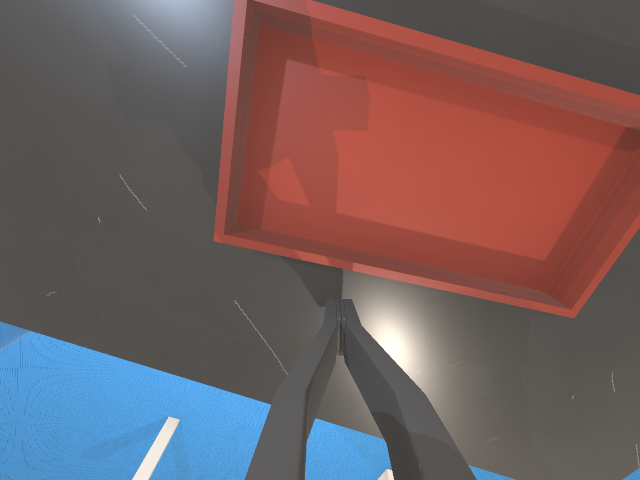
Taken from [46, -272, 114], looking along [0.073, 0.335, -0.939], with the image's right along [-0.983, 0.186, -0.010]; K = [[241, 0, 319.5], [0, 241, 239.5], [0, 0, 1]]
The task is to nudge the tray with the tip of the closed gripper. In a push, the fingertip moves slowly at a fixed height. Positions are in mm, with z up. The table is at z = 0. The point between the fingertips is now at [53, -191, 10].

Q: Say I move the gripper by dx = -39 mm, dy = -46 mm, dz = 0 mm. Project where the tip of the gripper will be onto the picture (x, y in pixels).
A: [408, 219]

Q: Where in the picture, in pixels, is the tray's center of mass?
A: [427, 181]

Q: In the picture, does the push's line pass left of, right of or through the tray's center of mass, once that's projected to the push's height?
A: Through it

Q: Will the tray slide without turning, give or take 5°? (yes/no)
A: yes

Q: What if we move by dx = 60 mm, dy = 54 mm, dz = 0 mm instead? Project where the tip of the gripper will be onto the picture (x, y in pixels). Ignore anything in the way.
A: [255, 402]

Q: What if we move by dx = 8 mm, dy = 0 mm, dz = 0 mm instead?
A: [324, 318]

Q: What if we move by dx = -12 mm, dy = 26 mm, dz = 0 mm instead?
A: [367, 351]
